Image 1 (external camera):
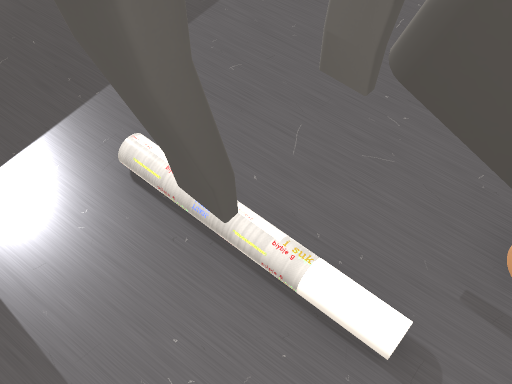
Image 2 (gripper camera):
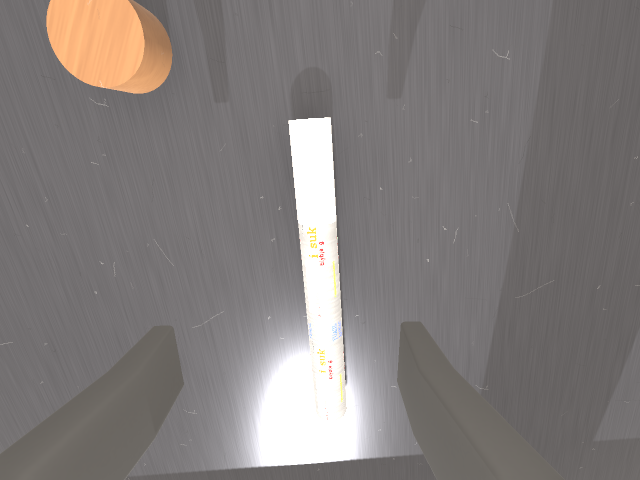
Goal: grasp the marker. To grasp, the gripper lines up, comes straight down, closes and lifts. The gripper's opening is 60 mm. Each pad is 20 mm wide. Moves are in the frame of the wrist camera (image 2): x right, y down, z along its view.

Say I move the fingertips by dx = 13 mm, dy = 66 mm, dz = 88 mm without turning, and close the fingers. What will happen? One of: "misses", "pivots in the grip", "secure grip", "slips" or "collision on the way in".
misses

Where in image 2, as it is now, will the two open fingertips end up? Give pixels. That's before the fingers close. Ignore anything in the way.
(273, 422) and (385, 420)
